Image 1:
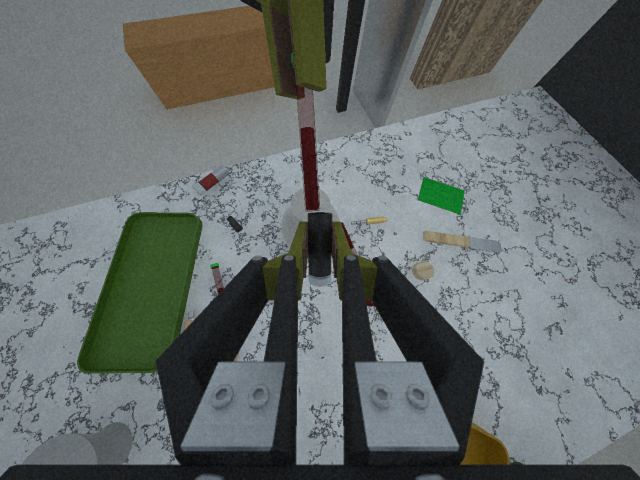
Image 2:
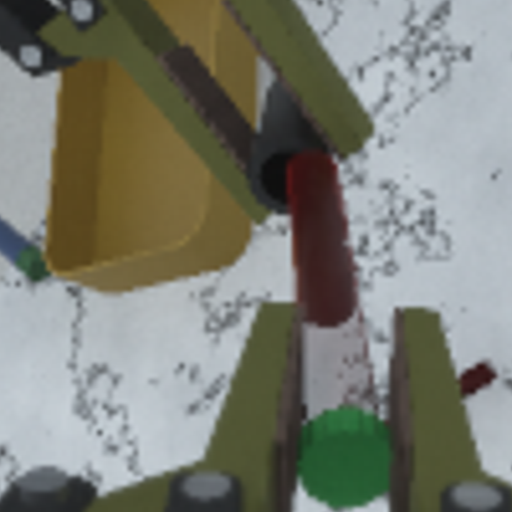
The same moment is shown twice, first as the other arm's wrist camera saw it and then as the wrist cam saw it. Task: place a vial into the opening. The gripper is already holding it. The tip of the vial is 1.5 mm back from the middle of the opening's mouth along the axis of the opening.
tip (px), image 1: (312, 211)
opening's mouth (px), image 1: (320, 213)
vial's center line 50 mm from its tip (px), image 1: (307, 133)
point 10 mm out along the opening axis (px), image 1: (320, 198)
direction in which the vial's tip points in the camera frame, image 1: [0.06, 0.98, 0.17]
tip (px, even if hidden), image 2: (313, 172)
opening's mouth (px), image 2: (288, 177)
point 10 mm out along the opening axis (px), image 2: (285, 197)
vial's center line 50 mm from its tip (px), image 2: (327, 297)
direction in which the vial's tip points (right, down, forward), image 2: [-0.08, -0.59, 0.80]
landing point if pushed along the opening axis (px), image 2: (313, 170)
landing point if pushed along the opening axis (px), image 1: (312, 213)
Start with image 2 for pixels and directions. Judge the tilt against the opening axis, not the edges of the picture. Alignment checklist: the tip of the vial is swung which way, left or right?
left
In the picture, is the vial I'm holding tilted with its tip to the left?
Yes
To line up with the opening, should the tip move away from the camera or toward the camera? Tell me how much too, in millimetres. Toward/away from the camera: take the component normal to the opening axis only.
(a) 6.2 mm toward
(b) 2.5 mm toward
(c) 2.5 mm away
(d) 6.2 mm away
c
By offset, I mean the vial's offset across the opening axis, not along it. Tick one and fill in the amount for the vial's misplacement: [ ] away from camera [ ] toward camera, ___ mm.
Toward camera, 2.5 mm
